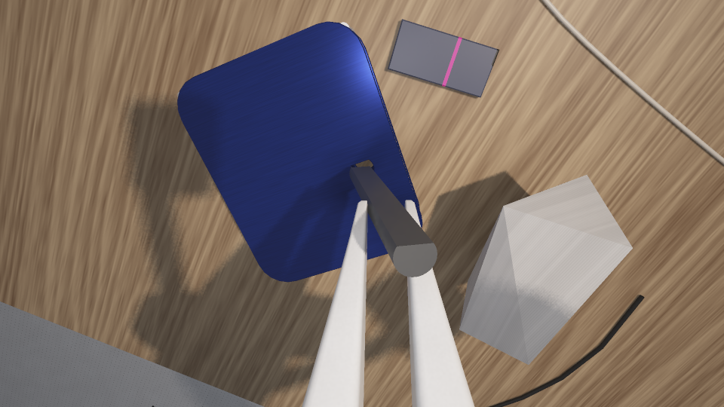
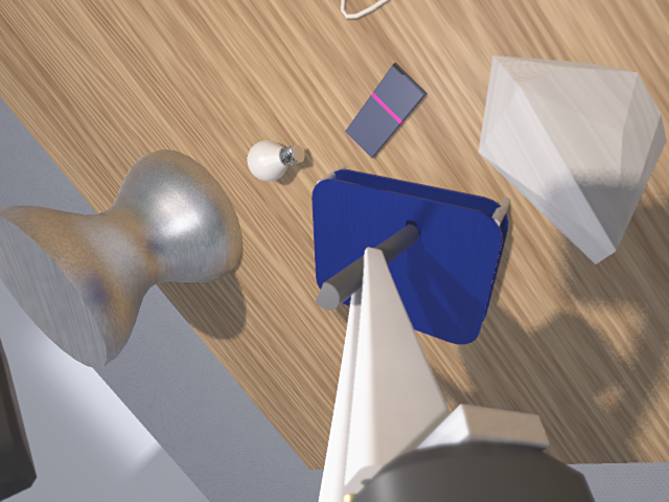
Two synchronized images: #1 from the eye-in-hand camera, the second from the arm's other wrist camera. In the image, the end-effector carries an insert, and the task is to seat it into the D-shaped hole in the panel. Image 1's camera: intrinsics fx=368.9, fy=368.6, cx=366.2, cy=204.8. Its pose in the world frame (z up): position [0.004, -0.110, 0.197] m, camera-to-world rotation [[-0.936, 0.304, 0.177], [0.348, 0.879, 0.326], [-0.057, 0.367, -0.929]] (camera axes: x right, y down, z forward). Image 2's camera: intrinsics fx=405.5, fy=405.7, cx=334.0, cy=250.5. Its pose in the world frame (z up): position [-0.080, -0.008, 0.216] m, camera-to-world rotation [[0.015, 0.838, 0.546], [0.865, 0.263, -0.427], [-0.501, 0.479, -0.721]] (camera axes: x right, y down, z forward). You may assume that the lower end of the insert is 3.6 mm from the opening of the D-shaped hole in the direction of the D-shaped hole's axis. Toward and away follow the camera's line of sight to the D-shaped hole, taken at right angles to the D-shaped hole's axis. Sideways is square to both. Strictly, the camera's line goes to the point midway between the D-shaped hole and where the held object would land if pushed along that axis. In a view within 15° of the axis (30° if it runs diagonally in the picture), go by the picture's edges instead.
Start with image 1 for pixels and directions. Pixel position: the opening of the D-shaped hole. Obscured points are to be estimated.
(362,169)
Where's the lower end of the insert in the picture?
(360,173)
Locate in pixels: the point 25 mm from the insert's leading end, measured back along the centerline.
(369,186)
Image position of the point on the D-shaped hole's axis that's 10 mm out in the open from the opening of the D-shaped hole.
(360,175)
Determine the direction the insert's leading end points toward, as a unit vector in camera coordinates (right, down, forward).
[-0.16, -0.30, 0.94]
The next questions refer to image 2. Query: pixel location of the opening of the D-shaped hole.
(410,229)
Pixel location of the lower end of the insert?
(409,234)
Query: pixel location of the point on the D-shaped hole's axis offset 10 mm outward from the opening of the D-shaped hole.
(403,238)
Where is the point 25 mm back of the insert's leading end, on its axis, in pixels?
(392,246)
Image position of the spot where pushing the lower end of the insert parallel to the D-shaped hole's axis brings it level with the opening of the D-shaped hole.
(411,231)
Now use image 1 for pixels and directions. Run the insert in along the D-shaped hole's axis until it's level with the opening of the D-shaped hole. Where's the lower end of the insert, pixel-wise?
(361,171)
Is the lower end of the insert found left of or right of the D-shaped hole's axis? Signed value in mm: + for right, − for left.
-0.1
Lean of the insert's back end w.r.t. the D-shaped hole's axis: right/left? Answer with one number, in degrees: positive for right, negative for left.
11.0
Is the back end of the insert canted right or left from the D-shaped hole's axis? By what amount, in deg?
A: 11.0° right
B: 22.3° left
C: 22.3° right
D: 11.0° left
A
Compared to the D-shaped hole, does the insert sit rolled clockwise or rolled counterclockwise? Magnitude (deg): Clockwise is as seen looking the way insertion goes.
18.8° clockwise
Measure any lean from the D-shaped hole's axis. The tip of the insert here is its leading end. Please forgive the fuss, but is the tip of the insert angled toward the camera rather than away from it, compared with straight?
No
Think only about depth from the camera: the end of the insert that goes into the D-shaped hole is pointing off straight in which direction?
Away from the camera
